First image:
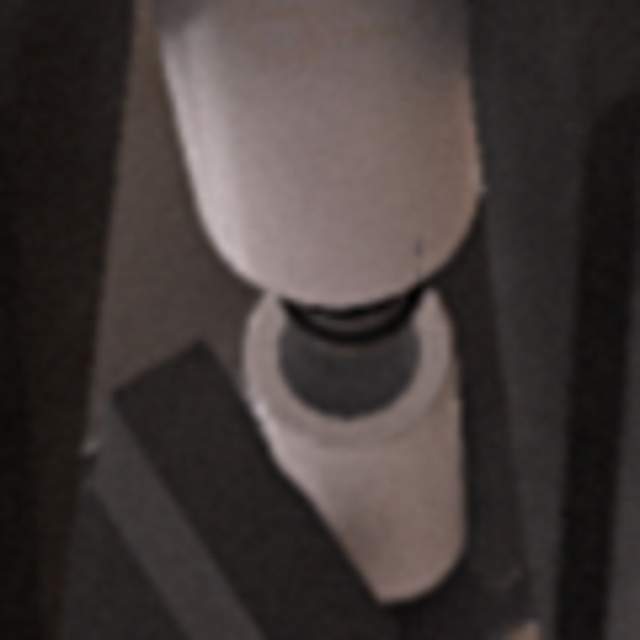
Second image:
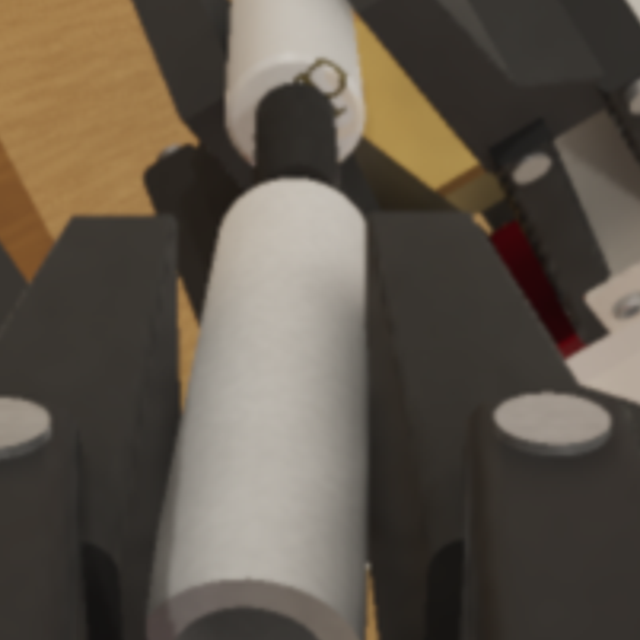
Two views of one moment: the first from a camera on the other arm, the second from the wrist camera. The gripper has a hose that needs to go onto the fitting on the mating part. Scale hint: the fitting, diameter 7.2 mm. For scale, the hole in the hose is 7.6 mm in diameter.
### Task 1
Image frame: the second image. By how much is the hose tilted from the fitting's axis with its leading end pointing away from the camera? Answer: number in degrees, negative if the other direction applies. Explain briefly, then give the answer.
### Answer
Leading end at (294, 247)
30 mm back along its center line: (268, 488)
If it were straight, that would be at (302, 527)
The difference has a component of 37.9 px closer to the camera
At about 13.63 px/mm, that's 37.9 / 13.63 = 2.8 mm
Its tail end leans asin(2.8 / 30) = 5° that way, so its leading end points farther from the camera
=> 5
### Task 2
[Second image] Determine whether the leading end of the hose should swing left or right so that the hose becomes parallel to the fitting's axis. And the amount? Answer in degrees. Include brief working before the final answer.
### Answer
Leading end at (294, 247)
30 mm back along its center line: (268, 488)
If it were straight, that would be at (302, 527)
The difference has a component of 32.0 px left
At about 18.23 px/mm, that's 32.0 / 18.23 = 1.8 mm
Its tail end leans asin(1.8 / 30) = 3° that way, so its leading end points right
=> 3° left
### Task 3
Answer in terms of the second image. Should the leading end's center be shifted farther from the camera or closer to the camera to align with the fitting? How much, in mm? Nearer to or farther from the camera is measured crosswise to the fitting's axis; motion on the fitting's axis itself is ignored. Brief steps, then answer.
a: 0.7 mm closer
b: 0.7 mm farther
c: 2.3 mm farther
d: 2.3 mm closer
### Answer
Leading end at (294, 247), fitting at (297, 195)
Gap along the axis ≈ 11.6 mm
Pushed straight on, it lands at (292, 169)
Its miss has a component of 26.2 px closer to the camera
Scale that way ≈ 11.15 px/mm
Offset = 26.2 / 11.15 = 2.3 mm
=> c
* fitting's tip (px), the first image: (355, 303)
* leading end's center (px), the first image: (348, 351)
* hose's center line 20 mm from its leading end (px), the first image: (367, 439)
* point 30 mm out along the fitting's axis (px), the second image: (305, 431)
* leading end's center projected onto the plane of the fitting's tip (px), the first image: (335, 262)
